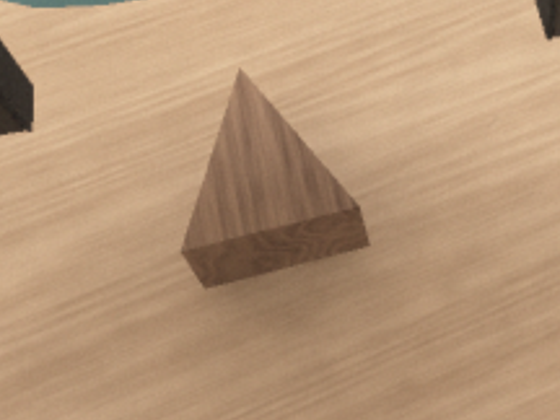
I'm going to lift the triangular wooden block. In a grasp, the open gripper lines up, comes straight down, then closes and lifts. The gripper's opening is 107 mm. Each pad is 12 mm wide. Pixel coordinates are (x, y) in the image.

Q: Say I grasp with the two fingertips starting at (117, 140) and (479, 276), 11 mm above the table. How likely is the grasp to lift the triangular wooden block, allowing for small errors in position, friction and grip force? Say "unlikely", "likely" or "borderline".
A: likely
